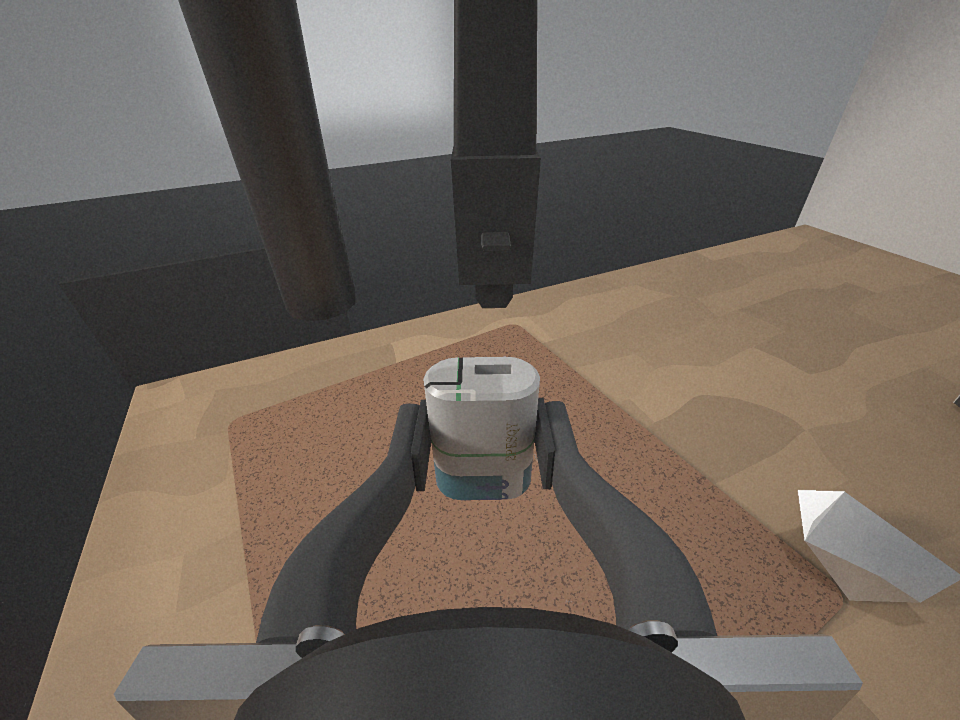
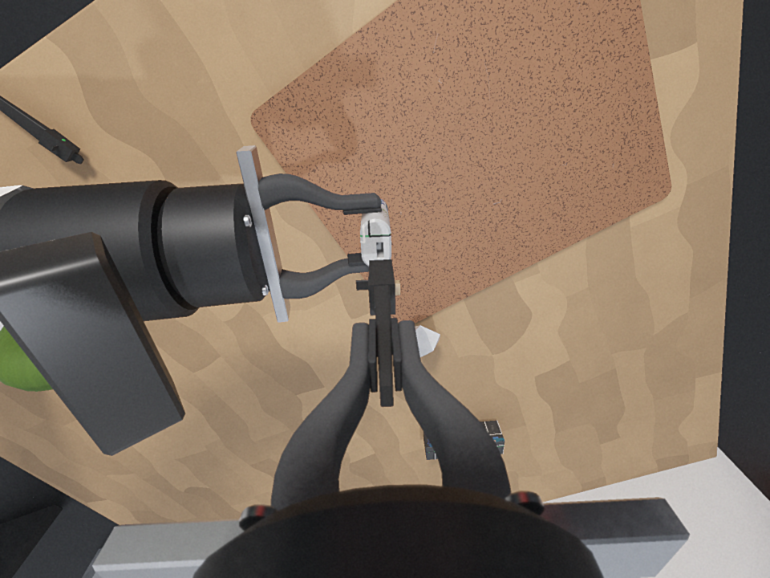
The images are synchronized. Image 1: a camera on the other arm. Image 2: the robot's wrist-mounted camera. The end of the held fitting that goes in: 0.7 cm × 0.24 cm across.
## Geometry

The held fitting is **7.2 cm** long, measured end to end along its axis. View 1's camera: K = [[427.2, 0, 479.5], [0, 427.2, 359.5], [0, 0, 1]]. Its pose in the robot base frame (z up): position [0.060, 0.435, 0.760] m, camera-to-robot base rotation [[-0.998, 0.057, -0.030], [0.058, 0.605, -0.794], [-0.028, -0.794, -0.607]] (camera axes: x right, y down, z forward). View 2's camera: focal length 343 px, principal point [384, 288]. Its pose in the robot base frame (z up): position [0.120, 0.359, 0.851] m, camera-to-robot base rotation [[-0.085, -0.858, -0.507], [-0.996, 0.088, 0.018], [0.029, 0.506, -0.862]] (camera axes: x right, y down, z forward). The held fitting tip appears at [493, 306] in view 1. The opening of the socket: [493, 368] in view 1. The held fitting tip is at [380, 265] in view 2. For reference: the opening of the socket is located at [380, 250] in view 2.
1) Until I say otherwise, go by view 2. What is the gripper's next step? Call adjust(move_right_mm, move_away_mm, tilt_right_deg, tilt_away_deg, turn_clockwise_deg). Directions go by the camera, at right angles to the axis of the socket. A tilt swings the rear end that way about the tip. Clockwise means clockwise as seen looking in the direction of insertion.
adjust(0.0, 0.0, 0, 0, 0)

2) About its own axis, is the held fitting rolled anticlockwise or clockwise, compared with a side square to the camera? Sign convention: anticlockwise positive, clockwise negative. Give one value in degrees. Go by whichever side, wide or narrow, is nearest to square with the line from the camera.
0

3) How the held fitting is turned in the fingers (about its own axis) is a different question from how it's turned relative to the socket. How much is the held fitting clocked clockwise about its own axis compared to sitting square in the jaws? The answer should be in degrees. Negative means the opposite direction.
0
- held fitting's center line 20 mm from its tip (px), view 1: [494, 201]
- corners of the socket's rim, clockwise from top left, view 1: [474, 364], [511, 363], [512, 373], [474, 374]
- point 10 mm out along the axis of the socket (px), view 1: [493, 330]
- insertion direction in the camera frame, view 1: [0.02, 0.80, 0.61]
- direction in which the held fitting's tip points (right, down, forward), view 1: [0.02, 0.80, 0.61]
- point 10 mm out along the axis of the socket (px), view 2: [380, 259]
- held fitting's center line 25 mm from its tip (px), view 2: [382, 296]
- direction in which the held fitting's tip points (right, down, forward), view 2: [-0.03, -0.52, 0.86]
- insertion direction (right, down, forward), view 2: [-0.03, -0.52, 0.86]
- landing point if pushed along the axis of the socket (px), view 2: [380, 250]
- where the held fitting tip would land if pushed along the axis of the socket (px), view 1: [493, 369]
